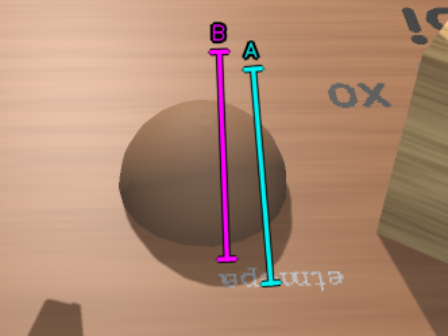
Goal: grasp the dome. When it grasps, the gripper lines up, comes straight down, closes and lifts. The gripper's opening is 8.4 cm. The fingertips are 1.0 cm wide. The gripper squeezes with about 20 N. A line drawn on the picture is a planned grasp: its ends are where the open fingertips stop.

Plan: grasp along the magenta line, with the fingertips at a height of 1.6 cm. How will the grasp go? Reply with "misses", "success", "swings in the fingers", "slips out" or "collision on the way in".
slips out
